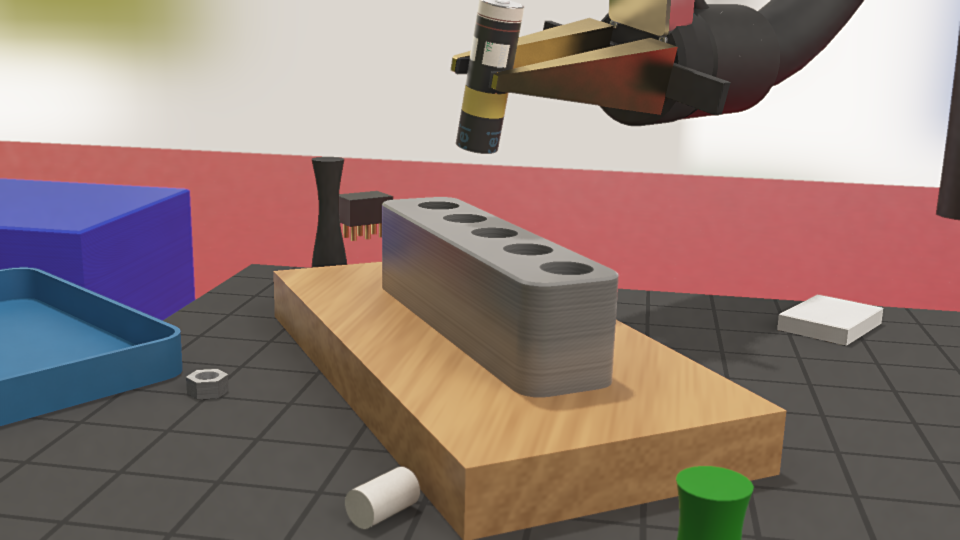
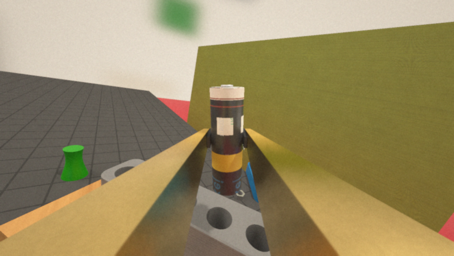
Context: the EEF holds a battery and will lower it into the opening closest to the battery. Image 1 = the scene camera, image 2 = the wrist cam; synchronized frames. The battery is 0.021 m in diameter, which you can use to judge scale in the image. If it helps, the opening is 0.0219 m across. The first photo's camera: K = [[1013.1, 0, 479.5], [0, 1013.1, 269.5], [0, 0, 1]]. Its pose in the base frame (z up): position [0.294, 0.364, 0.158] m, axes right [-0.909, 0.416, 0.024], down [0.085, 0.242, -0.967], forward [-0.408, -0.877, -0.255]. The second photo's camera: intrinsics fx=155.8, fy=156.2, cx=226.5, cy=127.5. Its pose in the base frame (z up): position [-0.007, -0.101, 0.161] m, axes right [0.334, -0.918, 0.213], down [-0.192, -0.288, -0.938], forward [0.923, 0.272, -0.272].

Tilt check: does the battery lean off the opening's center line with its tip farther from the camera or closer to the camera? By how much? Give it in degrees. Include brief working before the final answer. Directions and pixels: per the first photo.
If it were straight, the battery would be seen about 82° from end-on
It's seen about 73° from end-on
Its top leans 82 - 73 = 9° closer to the camera, so its tip points farther from the camera
So: 9° farther

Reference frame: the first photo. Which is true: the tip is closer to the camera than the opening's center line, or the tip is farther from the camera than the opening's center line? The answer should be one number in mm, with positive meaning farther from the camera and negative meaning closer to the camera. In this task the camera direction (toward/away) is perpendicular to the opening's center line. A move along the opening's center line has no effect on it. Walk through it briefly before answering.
The first photo: tip at (476, 147), opening at (464, 218)
The second photo: tip at (227, 186), opening at (219, 217)
Let g be the gap along the axis, d the offset away from the first photo's camera, and s the offset to the right in the first photo
s ≈ 5.0 mm
In the first photo it looks 34.6 mm out along the axis: 0.98 g + 0.21 d = 34.6
In the second photo it looks -0.3 mm across the axis (right is positive): 0.82 d - 0.58 s = -0.3
Solving: g = 34.6 mm, d = 3.2 mm
So: +3.2

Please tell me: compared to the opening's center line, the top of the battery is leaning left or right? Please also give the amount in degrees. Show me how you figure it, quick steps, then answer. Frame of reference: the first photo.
Tip at (476, 147)
50 mm back along its center line: (494, 45)
If it were straight, that would be at (479, 41)
The difference has a component of 15.2 px right
At about 2.13 px/mm, that's 15.2 / 2.13 = 7.1 mm
Its top leans asin(7.1 / 50) = 8° that way, so its tip points left
So: 8° right

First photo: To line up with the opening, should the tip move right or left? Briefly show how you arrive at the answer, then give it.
Tip at (476, 147), opening at (464, 218)
Gap along the axis ≈ 34.7 mm
Pushed straight in, it lands at (475, 217)
Its miss has a component of 10.1 px right
Scale that way ≈ 2.03 px/mm
Offset = 10.1 / 2.03 = 5.0 mm
So: Left
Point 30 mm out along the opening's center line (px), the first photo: (466, 157)
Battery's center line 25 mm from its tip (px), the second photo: (227, 154)
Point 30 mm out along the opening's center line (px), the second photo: (227, 186)
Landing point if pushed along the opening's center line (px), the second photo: (217, 223)

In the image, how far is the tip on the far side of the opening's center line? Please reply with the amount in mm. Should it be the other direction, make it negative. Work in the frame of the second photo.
-5.9

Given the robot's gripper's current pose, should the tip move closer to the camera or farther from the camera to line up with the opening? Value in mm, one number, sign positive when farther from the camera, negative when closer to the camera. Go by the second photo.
+5.9
